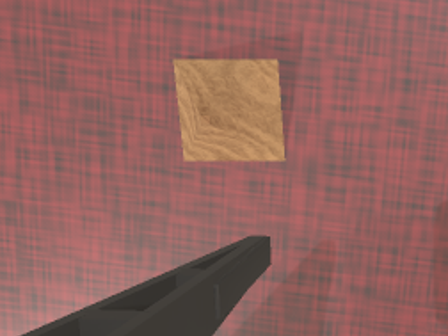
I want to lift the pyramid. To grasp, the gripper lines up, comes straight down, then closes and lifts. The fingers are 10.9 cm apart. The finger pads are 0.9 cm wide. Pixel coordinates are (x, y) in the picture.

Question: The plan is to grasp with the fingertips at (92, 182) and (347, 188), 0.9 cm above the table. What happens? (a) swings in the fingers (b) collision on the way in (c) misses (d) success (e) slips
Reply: c
